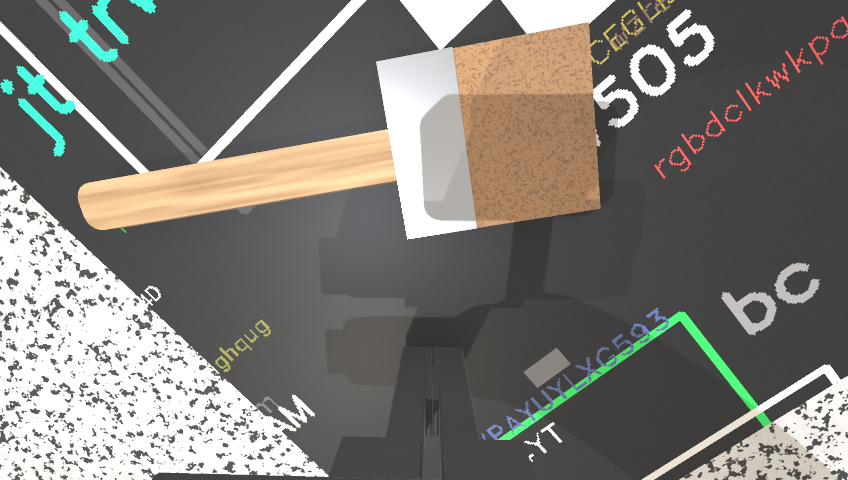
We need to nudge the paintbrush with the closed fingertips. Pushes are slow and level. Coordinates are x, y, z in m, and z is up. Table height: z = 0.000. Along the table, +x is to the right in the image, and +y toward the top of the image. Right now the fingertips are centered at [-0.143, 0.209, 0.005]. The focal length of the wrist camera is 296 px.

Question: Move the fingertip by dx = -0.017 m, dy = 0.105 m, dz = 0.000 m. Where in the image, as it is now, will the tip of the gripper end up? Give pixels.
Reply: [387, 103]

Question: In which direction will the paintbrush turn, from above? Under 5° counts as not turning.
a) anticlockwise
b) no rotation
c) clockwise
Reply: b

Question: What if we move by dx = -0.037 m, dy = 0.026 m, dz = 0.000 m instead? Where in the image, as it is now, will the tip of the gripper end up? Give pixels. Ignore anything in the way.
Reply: [345, 303]

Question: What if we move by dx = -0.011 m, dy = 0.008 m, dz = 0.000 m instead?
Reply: [406, 344]
